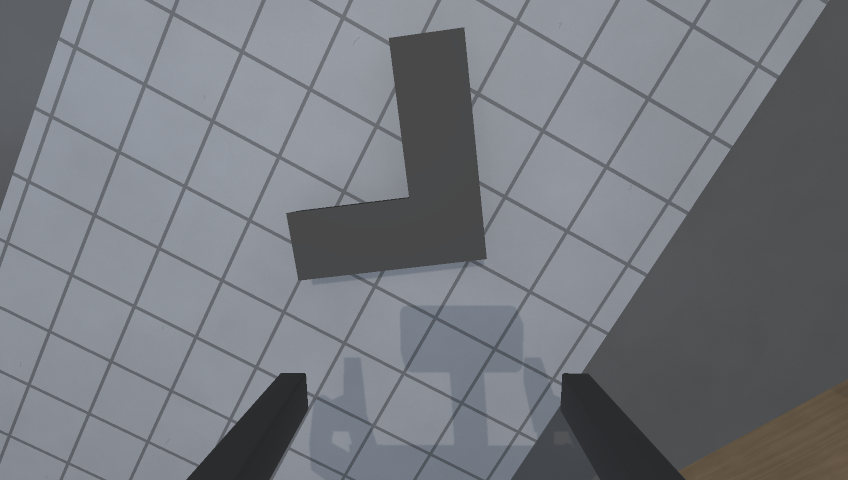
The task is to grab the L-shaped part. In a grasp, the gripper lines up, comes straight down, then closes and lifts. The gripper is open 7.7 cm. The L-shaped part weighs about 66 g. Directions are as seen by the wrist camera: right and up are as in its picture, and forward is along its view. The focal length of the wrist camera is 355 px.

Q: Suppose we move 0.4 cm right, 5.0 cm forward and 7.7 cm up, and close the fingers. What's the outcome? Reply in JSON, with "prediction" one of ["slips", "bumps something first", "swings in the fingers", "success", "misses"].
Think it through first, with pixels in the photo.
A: Open fingertips: (353, 171) and (526, 169)
Their height above the table: 0.6 cm
Way in: clear.
The fingers overlap it by 1.1 cm from their tips.
Width at the pads: 3.0 cm
Once gripped, the pads press on it about 5° from head-on.
Weight: about 66 g
Center of mass: (408, 185), 1.6 cm horizontally from the middle of where it's gripped
The pads can hold that.
Answer: {"prediction": "success"}

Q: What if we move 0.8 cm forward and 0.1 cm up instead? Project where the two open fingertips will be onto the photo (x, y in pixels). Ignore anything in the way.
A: (315, 378) and (551, 378)

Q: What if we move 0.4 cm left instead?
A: (294, 391) and (548, 392)

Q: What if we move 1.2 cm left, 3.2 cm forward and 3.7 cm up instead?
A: (303, 264) and (498, 263)

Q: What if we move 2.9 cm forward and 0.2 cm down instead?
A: (331, 365) and (531, 365)

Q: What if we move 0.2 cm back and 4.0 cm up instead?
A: (305, 260) and (563, 259)

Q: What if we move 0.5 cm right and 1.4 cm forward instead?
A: (335, 374) and (560, 374)
